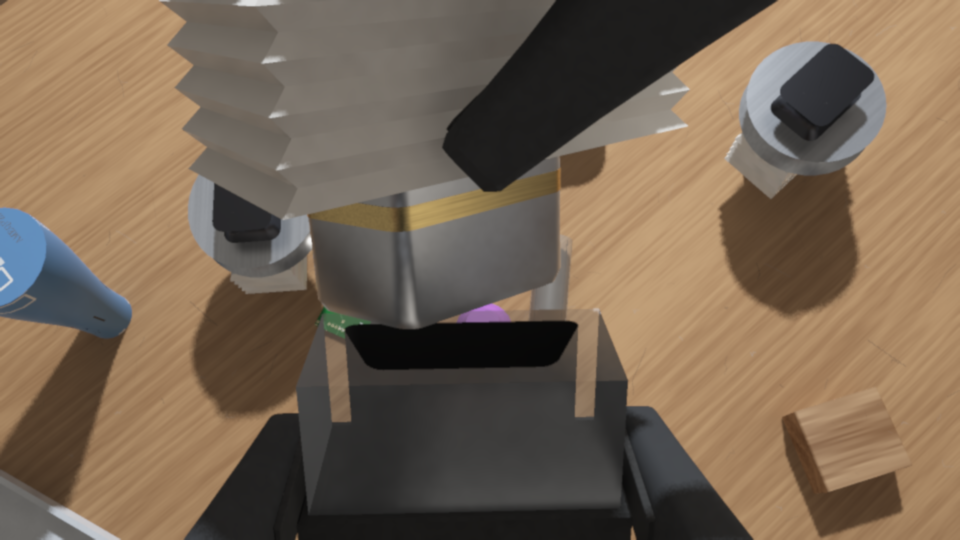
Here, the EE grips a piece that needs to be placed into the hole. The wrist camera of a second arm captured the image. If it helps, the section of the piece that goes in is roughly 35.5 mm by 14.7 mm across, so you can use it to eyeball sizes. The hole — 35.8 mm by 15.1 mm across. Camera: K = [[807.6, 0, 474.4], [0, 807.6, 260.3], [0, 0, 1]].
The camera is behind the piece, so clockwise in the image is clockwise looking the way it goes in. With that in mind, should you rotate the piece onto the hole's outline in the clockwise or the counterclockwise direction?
Rotate it in the clockwise direction.

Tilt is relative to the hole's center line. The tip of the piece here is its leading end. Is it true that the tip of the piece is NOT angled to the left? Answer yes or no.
yes

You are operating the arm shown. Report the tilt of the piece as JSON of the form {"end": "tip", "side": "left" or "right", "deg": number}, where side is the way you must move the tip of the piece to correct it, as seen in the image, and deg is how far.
{"end": "tip", "side": "left", "deg": 1.9}

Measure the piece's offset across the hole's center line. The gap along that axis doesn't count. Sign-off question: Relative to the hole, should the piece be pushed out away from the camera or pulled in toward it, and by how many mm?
Out away from the camera, 5.0 mm
